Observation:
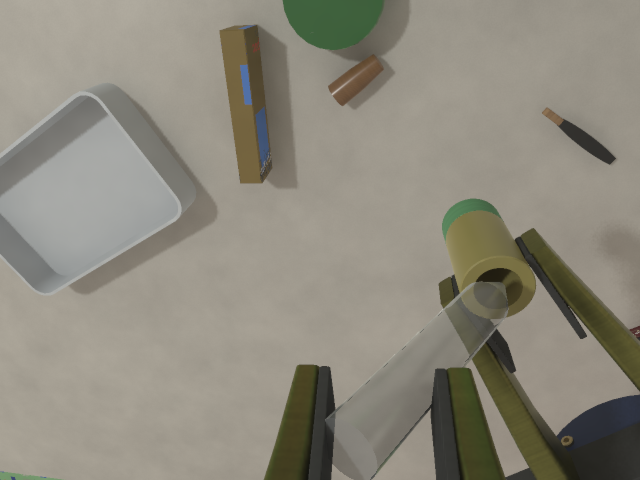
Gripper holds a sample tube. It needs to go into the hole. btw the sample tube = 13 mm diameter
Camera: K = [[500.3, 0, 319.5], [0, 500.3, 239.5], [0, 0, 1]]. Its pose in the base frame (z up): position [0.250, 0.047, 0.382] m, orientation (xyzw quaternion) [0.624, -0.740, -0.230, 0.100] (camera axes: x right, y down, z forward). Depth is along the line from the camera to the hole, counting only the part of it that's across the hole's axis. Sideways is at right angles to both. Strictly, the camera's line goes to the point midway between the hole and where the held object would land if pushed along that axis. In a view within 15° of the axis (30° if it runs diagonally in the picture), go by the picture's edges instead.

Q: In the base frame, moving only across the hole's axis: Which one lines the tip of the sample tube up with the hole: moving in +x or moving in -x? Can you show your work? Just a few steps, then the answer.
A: Move right ≈ -0.7 mm, along [0.27, -0.96, -0.05]
Move away from the camera ≈ 1.8 mm, along [-0.96, -0.28, 0.03]
x: -0.7 × 0.27 + 1.8 × -0.96 = -1.9 mm
Final answer: -x
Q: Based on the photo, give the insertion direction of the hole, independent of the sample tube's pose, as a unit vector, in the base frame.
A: [-0.04, 0.04, -1.00]
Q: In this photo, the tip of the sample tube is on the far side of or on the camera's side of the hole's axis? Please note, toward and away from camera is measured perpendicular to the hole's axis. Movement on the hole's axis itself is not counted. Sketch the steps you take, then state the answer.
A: Leading end at (499, 287), hole at (497, 289)
Gap along the axis ≈ 2.3 mm
Pushed straight in, it lands at (498, 283)
Its miss has a component of 5.2 px towards the camera
Scale that way ≈ 2.91 px/mm
Offset = 5.2 / 2.91 = 1.8 mm
Final answer: Camera's side
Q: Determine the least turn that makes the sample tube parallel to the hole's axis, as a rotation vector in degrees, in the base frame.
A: [31, -7, -2]
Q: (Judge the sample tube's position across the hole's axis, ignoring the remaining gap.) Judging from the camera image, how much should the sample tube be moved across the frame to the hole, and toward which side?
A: 0.7 mm toward the left
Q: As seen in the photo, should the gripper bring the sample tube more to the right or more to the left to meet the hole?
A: It should bring it more to the left.
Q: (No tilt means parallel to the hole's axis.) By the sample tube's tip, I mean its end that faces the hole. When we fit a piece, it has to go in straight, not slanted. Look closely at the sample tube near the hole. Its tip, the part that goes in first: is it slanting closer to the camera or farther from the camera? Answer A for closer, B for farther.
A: B
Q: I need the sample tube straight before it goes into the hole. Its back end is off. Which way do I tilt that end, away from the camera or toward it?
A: Away from the camera.
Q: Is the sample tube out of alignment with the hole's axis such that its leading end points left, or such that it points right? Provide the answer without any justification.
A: Right
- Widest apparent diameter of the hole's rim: 50 px
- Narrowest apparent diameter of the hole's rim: 41 px
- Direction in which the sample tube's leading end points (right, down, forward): [0.62, -0.32, 0.72]
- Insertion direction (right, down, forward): [0.10, -0.42, 0.90]
